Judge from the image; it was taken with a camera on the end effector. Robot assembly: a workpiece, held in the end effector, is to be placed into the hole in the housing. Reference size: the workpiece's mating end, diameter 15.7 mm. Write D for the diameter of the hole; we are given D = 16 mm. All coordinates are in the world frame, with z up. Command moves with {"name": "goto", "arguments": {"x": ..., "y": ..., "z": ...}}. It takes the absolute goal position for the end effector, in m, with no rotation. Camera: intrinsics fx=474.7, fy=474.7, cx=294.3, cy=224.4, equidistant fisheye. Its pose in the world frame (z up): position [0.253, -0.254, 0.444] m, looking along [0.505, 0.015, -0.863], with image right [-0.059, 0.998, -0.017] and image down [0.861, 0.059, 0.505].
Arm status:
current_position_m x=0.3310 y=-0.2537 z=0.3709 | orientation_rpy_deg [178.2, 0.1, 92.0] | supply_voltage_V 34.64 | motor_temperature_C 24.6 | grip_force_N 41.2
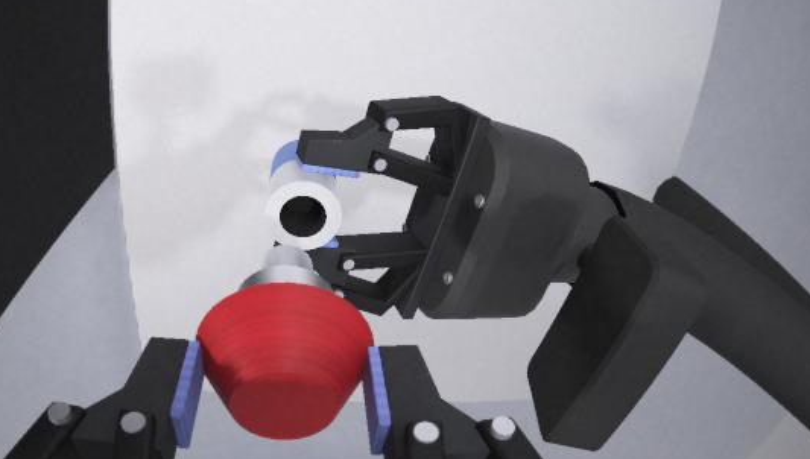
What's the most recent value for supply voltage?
34.64 V

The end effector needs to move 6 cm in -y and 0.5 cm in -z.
{"name": "goto", "arguments": {"x": 0.3310, "y": -0.3137, "z": 0.3659}}
